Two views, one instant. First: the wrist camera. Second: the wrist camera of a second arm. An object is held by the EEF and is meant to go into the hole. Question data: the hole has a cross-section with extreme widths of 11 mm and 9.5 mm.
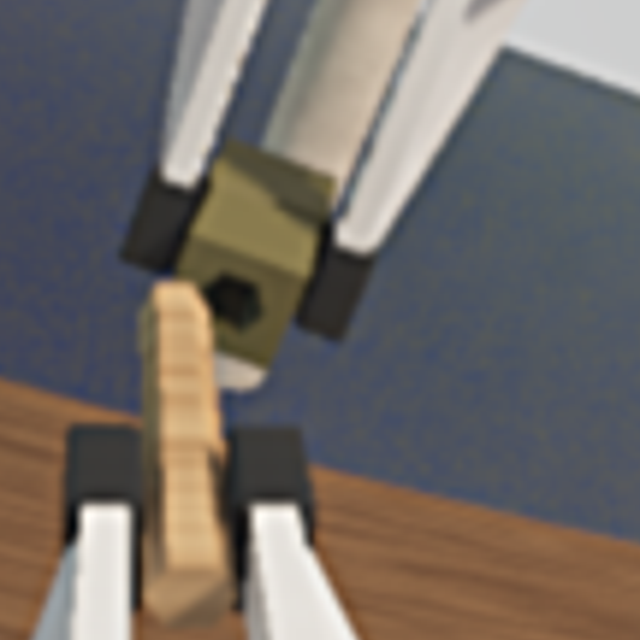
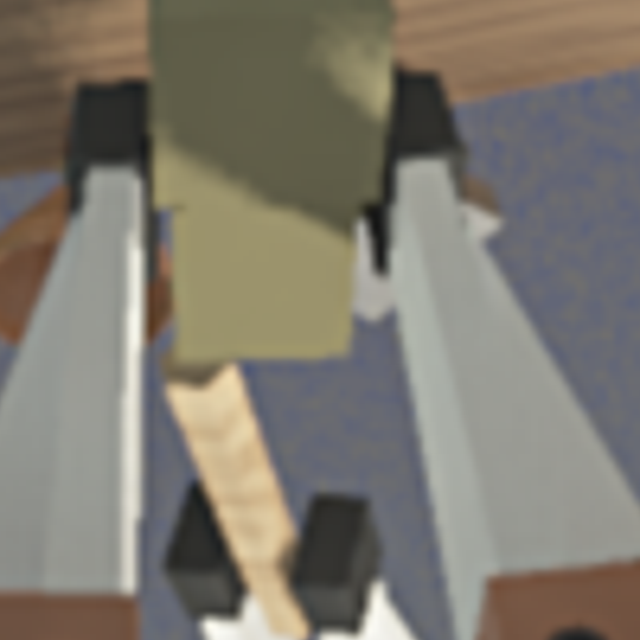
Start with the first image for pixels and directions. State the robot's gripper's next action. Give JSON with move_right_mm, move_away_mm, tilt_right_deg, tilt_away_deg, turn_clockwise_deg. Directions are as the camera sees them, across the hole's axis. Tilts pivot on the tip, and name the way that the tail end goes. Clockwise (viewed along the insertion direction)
{"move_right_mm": 7.4, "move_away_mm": 0.2, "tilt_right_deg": -12, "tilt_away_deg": 0, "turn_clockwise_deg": 17}
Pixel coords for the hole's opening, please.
(230, 304)
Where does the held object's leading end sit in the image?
(173, 311)
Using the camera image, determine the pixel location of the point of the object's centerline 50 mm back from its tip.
(185, 510)
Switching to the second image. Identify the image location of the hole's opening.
(259, 301)
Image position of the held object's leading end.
(195, 361)
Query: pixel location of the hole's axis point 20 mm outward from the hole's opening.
(256, 405)
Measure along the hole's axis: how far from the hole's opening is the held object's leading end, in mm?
10.4 mm
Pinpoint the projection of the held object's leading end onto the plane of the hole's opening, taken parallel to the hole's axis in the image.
(193, 304)
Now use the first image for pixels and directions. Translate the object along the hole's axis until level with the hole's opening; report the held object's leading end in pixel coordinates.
(185, 285)
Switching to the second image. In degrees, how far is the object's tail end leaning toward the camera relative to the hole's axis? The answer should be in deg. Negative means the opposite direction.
-1
